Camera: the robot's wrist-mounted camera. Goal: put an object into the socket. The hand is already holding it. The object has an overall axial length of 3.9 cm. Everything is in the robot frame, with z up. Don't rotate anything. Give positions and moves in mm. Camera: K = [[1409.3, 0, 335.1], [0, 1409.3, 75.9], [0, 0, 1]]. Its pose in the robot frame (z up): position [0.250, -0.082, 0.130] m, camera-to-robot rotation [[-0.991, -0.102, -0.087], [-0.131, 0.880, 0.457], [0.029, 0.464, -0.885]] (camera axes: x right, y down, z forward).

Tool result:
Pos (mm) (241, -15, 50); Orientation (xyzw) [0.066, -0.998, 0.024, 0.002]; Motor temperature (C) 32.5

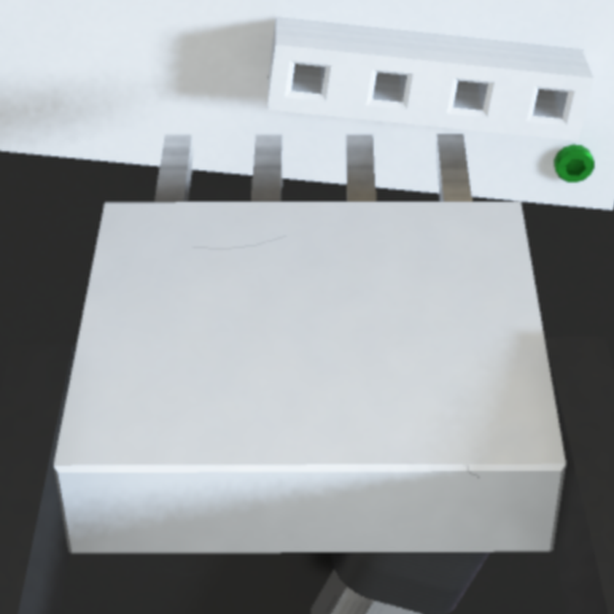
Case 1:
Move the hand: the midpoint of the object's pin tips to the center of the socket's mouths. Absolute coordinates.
(229, -15, 38)
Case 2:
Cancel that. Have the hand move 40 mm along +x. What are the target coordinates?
(281, -15, 50)
